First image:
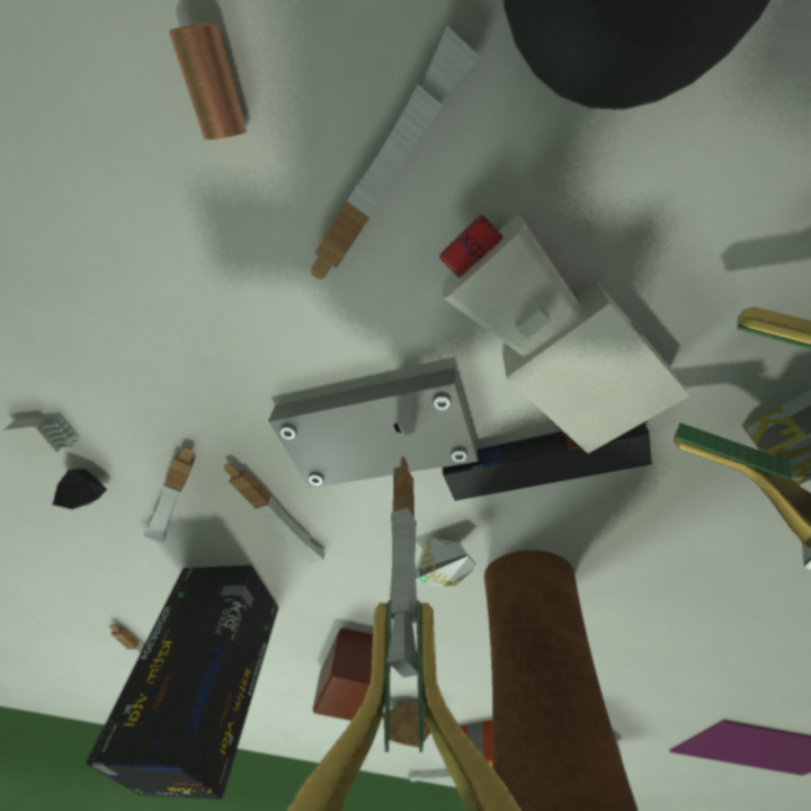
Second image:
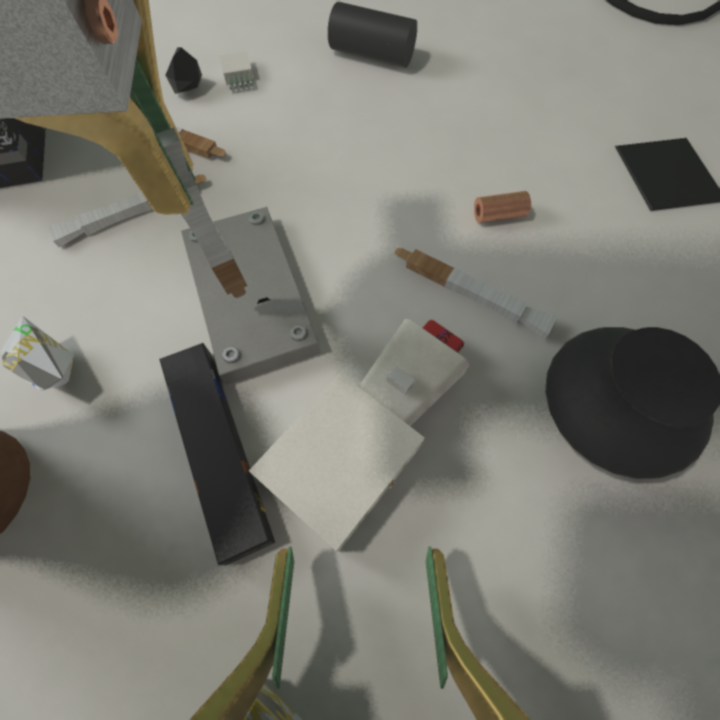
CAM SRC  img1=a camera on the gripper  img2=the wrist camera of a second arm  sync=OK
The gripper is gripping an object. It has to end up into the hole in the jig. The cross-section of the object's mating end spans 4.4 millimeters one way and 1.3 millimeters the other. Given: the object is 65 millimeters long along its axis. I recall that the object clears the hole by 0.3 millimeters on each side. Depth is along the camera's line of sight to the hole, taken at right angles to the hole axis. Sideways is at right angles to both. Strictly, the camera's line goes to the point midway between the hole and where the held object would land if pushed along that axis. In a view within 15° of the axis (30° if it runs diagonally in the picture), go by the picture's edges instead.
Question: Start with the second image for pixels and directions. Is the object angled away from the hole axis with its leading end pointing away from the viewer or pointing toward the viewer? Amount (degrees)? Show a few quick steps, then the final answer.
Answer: Leading end at [240, 295]
30 mm back along its center line: [212, 243]
If it were straight, that would be at [214, 236]
The difference has a component of 5.4 px toward the viewer
At about 2.85 px/mm, that's 5.4 / 2.85 = 1.9 mm
Its rear end leans asin(1.9 / 30) = 4° that way, so its leading end points away from the viewer
=> Away, 4°
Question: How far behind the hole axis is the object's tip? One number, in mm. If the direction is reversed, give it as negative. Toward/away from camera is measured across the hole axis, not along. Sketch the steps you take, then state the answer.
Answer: The second image: leading end at [240, 295], hole at [263, 300]
The first image: leading end at [403, 458], hole at [396, 428]
Let g be the gap along the axis, d the offset away from the second image's camera, and s the offset to the right in the second image
s ≈ -6.6 mm
In the second image it looks 3.7 mm out along the axis: 0.56 g + 0.83 d + 0.03 s = 3.7
In the first image it looks 3.5 mm across the axis (right is positive): -0.89 d - 0.45 s = 3.5
Solving: g = 7.8 mm, d = -0.6 mm
=> -0.6
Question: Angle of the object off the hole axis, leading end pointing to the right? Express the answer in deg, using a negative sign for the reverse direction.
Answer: 2
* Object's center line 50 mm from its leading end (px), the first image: [403, 604]
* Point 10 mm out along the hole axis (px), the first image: [394, 448]
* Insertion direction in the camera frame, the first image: [0.07, -0.61, 0.79]
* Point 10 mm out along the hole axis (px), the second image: [257, 284]
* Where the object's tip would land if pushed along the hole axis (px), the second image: [246, 308]
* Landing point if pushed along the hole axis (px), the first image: [405, 441]
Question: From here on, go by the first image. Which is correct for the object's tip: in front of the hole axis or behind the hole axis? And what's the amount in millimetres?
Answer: Behind, 5.6 mm
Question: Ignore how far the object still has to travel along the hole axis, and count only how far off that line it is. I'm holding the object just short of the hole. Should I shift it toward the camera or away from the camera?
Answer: I should shift it toward the camera.
